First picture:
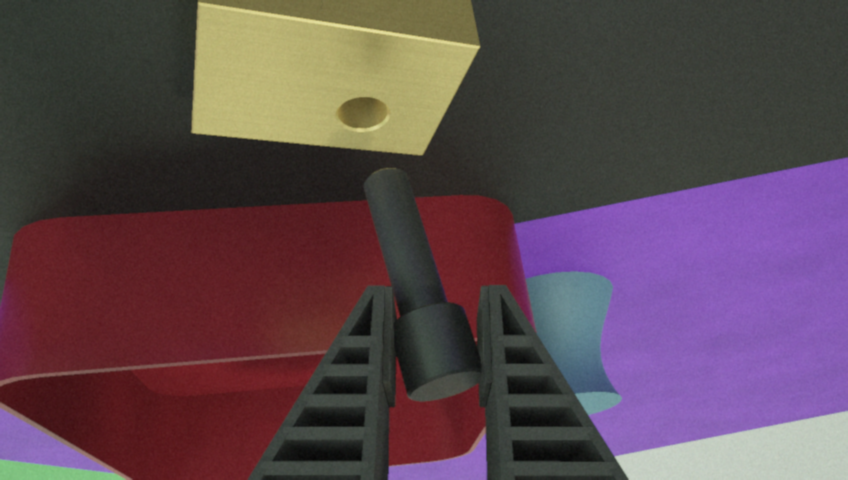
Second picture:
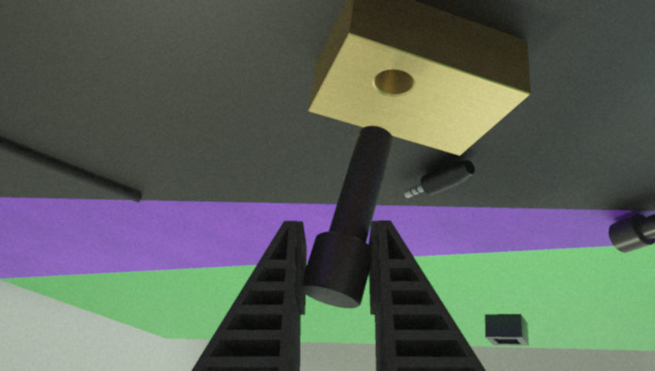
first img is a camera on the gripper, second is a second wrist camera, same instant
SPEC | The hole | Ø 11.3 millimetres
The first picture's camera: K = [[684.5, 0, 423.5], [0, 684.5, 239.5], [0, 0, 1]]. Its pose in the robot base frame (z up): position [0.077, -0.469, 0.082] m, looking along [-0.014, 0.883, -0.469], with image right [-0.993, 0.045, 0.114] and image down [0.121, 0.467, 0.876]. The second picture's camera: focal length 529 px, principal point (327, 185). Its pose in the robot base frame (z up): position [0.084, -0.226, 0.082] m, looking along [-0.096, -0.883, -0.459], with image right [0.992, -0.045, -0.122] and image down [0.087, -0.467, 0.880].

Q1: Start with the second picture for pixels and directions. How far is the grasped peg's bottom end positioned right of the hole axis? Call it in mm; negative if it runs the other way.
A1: -3.4
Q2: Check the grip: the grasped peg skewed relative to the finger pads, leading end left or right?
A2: right
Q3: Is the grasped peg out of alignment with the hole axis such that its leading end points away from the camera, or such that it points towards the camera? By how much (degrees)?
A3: 0°
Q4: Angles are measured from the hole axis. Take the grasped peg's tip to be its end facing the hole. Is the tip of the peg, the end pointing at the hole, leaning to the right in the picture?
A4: Yes
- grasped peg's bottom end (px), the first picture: (385, 179)
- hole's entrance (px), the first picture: (362, 114)
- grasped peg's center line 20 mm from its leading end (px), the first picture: (409, 260)
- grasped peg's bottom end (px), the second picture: (376, 134)
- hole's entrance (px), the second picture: (393, 83)
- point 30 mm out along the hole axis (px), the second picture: (386, 174)
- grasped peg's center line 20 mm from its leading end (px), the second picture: (358, 198)
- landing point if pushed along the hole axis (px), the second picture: (381, 82)
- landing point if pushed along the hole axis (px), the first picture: (378, 113)
